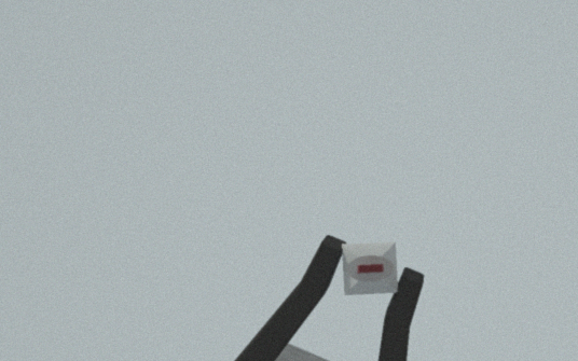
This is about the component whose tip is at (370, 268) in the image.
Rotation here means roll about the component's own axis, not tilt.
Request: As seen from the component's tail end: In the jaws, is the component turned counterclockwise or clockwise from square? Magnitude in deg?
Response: 25.3° clockwise

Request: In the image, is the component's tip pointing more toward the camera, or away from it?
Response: Toward

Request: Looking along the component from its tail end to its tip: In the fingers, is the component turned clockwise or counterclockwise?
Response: Clockwise
